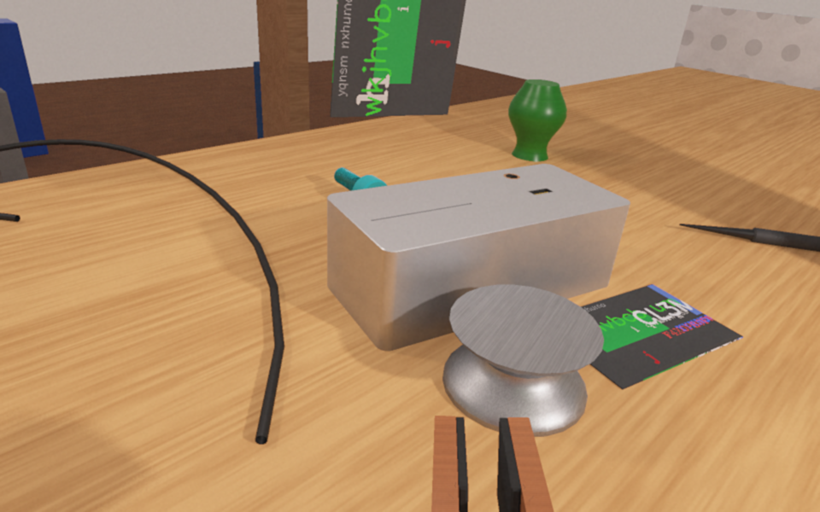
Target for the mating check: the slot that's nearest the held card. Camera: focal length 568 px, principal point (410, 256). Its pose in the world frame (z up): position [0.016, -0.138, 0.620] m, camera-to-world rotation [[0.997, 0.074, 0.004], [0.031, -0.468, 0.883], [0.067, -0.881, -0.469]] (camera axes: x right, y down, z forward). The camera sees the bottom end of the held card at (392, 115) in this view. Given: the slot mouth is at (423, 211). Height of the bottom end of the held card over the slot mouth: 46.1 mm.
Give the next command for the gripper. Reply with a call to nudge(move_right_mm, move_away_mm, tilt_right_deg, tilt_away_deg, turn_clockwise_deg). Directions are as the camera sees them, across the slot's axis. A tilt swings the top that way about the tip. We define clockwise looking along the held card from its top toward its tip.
nudge(16.5, 11.5, -3, 0, 0)
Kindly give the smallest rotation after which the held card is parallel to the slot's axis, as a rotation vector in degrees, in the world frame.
[0, -3, 0]
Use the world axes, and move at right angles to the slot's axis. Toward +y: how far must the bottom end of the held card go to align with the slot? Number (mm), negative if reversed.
12
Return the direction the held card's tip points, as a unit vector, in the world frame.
[-0.06, 0.01, -1.00]
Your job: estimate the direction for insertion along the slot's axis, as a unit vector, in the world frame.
[0.00, 0.00, -1.00]
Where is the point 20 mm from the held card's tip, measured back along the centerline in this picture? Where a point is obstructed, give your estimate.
(397, 65)
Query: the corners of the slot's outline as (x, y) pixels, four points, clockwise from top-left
(372, 219), (469, 203), (470, 204), (373, 220)
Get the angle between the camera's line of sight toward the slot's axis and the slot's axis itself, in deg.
67
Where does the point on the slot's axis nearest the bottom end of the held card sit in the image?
(432, 112)
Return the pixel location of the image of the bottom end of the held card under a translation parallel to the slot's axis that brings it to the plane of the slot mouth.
(386, 219)
